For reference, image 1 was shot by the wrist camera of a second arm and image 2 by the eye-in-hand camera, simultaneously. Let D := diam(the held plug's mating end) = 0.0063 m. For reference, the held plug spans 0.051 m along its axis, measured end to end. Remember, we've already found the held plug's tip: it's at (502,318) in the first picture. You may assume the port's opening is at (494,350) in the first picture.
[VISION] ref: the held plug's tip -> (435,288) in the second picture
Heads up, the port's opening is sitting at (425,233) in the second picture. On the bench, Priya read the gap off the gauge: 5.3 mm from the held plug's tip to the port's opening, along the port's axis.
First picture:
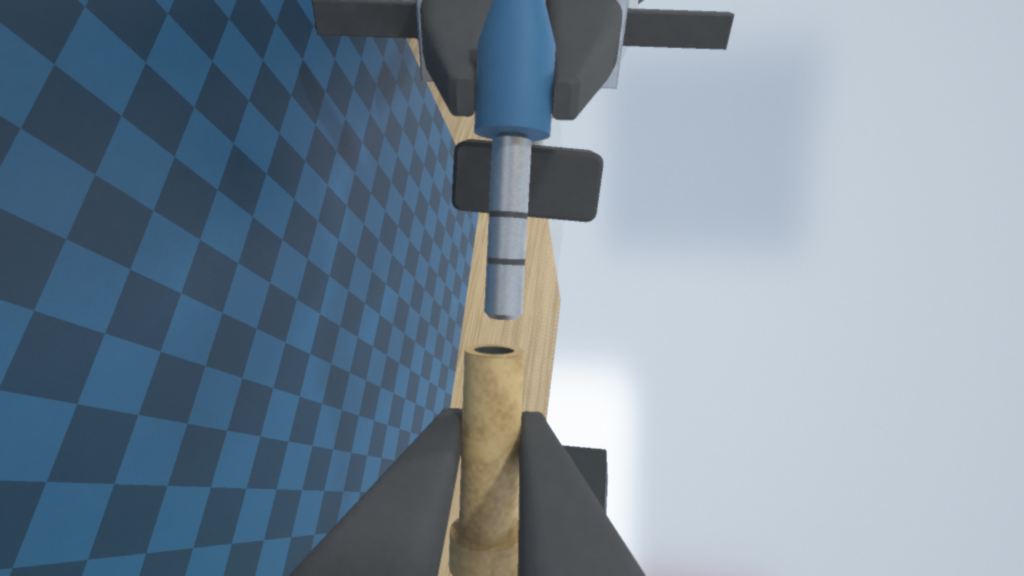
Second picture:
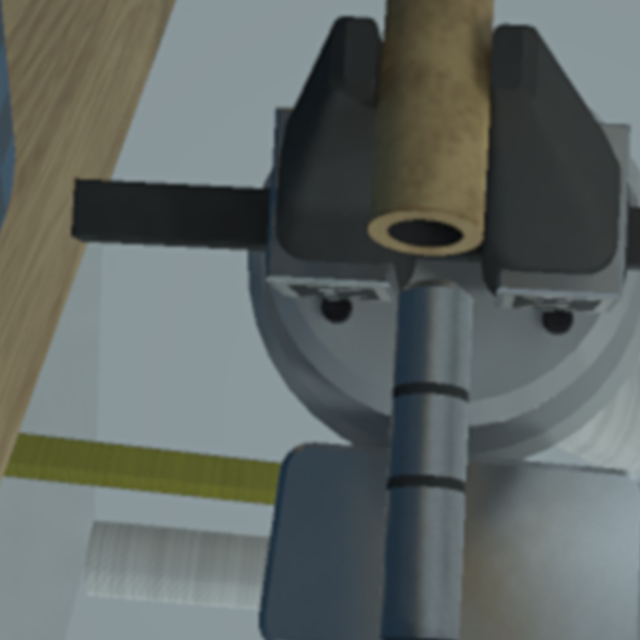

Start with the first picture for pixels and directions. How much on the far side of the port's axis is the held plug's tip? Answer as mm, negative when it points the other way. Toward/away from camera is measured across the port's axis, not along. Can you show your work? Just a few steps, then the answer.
The first picture: tip at (502,318), port at (494,350)
The second picture: tip at (435,288), port at (425,233)
Let g be the gap along the axis, d the offset away from the first picture's camera, and s the offset to the right in the first picture
s ≈ 1.2 mm
In the first picture it looks 5.4 mm out along the axis: 0.98 g + 0.21 d = 5.4
In the second picture it looks 4.5 mm out along the axis: 0.93 g - 0.37 d - 0.03 s = 4.5
Solving: g = 5.3 mm, d = 1.0 mm
Answer: +1.0
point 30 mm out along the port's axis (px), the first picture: (501,166)
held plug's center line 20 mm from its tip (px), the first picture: (509,196)
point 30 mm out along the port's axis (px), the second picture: (403,583)
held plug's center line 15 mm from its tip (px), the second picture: (427,463)
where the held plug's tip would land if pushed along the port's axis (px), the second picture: (439,229)
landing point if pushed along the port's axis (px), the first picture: (501,349)
